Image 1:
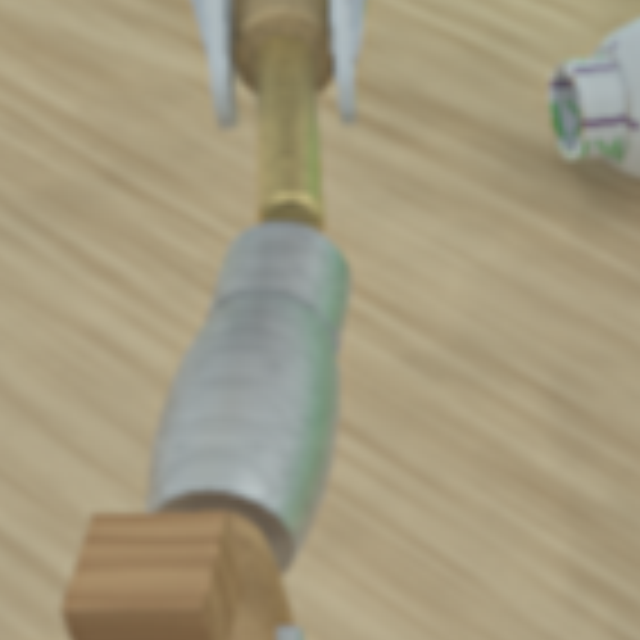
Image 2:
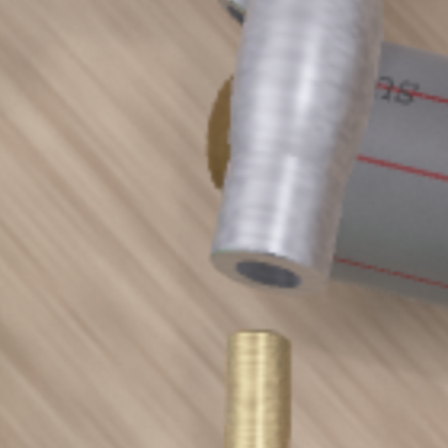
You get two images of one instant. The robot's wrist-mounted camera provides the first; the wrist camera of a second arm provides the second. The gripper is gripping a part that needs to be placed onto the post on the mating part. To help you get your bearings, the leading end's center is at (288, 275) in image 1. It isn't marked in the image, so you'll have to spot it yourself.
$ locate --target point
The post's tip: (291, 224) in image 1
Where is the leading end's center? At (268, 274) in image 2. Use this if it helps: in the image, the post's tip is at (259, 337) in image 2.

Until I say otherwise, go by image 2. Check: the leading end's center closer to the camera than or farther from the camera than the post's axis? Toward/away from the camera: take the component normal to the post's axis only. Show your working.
Image 2: leading end at (268, 274), post at (259, 337)
Image 1: leading end at (288, 275), post at (291, 224)
Let g be the gap along the axis, d the offset away from image 2's camera, and s the offset to the right in image 2
s ≈ 1.0 mm
In image 2 it looks 7.9 mm out along the axis: 0.95 g - 0.31 d = 7.9
In image 1 it looks 5.7 mm out along the axis: 0.54 g + 0.8 d + 0.27 s = 5.7
Solving: g = 8.6 mm, d = 1.0 mm
Answer: farther
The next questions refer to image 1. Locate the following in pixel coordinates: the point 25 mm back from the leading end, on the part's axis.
(252, 417)
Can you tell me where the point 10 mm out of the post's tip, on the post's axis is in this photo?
(293, 273)
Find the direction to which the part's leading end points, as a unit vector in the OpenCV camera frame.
[0.01, -0.72, 0.70]
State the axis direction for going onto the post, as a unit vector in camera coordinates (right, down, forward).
[-0.15, -0.71, 0.69]
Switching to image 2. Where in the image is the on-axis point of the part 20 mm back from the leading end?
(296, 127)
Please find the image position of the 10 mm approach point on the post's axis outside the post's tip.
(261, 260)
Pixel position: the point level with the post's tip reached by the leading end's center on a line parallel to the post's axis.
(267, 340)
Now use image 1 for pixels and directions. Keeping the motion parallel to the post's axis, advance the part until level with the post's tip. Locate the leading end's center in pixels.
(286, 233)
